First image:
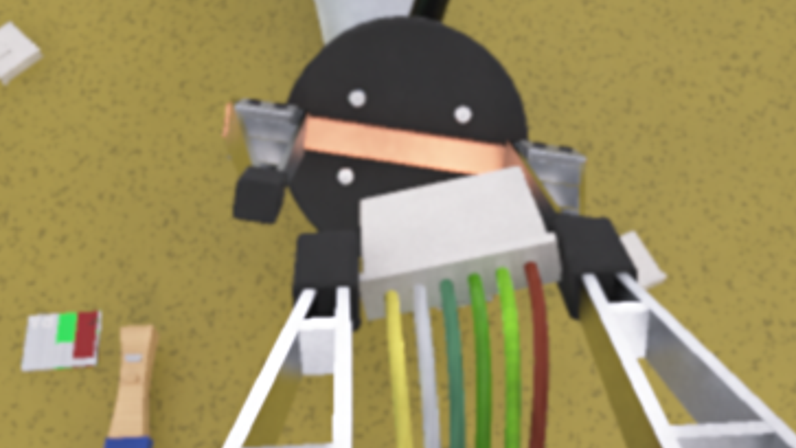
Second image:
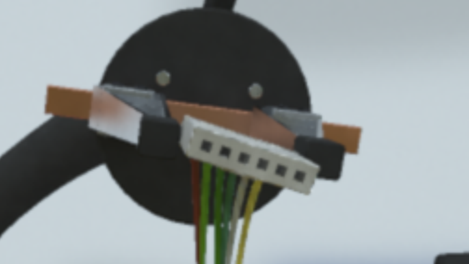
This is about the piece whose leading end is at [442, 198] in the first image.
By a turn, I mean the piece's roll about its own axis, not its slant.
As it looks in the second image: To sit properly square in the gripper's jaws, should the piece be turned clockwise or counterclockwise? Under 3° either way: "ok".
counterclockwise
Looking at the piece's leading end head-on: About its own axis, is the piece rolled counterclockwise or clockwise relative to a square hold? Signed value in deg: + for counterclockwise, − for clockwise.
-11
